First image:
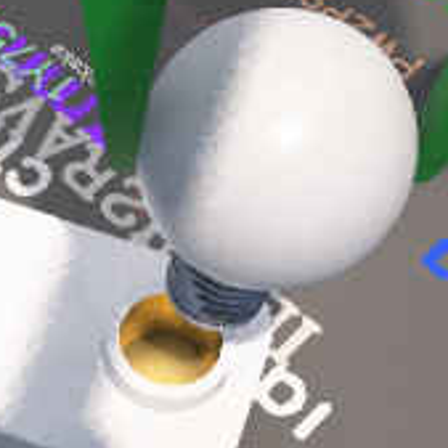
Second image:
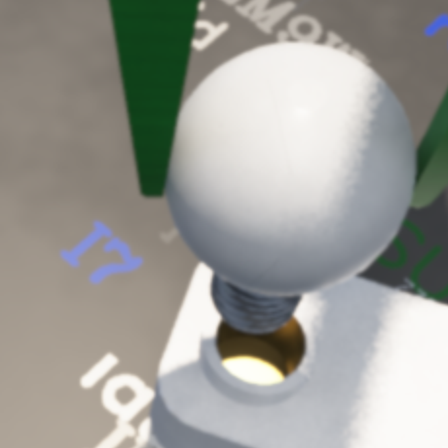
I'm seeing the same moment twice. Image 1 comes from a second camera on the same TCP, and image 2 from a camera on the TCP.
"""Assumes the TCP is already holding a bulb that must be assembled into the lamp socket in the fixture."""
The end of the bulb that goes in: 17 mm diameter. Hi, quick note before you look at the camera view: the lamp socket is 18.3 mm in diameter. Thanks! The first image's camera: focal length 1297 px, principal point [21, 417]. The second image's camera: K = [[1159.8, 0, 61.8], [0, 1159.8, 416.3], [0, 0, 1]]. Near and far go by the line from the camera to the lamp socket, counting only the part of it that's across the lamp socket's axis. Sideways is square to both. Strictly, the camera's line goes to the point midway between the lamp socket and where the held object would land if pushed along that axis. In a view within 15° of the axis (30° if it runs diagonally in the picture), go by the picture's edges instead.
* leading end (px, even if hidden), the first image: [214, 287]
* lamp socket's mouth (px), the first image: [170, 338]
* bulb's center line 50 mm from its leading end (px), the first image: [295, 102]
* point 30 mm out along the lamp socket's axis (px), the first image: [195, 254]
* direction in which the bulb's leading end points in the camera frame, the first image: [-0.07, 0.38, 0.92]
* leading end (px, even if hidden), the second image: [254, 293]
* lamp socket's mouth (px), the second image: [260, 340]
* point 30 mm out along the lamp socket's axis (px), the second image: [291, 265]
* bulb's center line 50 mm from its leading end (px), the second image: [299, 127]
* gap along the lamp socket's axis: 19.4 mm
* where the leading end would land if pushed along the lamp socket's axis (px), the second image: [237, 340]
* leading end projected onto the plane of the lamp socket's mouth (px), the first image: [196, 338]
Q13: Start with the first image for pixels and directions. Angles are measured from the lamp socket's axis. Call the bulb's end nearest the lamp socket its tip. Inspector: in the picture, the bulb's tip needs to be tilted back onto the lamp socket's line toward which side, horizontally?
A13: Right
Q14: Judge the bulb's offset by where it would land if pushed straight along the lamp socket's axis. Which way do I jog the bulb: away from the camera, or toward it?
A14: toward
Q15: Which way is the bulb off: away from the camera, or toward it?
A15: away
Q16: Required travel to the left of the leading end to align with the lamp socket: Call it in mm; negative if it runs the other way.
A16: +4.4
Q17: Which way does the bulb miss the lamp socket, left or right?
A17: right
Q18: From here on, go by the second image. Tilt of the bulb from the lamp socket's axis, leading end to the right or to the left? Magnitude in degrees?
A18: right, 2.5 deg
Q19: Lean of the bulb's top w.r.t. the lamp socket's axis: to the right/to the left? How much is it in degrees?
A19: left, 2.5 deg
